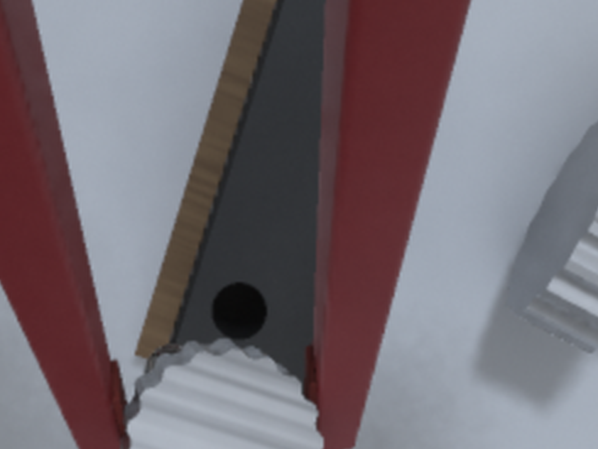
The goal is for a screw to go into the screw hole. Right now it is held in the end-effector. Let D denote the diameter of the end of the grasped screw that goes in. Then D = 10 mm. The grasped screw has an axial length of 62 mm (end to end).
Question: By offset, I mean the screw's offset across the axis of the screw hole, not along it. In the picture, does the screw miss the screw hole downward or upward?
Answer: It misses downward in the picture.

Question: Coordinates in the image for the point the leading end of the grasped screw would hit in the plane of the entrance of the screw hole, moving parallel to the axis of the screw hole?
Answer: (179, 340)

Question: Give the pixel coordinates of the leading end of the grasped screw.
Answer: (172, 374)

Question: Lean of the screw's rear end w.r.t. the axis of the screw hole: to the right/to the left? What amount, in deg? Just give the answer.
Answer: right, 7 degrees

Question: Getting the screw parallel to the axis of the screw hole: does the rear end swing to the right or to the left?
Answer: left

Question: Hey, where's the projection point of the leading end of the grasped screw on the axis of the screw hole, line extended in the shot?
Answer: (245, 339)

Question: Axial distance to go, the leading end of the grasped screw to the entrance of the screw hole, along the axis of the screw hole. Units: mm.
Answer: Unclear when looking along the axis: roughly 32 to 58 mm. A look from the side would settle it.

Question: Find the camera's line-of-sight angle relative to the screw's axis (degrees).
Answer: 10 degrees

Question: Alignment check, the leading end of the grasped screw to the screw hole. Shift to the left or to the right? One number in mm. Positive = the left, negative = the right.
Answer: -11.8

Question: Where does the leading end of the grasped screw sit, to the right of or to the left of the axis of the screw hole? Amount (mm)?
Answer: left, 11.8 mm

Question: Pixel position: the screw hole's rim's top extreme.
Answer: (239, 282)

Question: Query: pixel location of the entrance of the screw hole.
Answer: (239, 311)

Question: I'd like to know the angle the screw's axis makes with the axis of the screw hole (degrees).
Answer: 7 degrees
